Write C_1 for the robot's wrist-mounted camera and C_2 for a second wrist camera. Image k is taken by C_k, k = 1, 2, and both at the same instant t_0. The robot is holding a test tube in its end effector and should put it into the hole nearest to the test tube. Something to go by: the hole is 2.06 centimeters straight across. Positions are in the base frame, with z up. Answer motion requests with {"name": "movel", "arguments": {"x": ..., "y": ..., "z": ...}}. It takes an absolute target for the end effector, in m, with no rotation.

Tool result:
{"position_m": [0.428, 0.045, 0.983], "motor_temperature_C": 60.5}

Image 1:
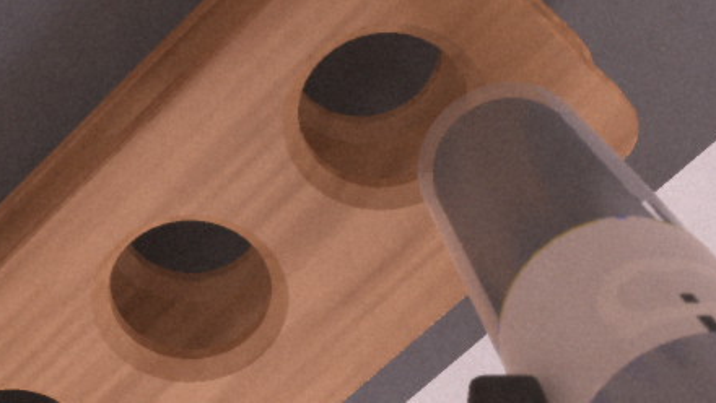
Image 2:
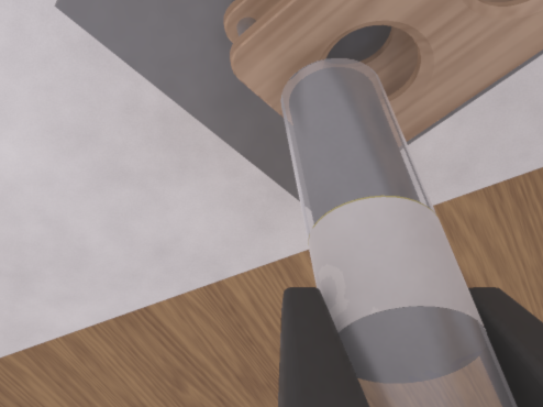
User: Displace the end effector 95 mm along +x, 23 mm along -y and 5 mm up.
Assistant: {"name": "movel", "arguments": {"x": 0.523, "y": 0.022, "z": 0.988}}
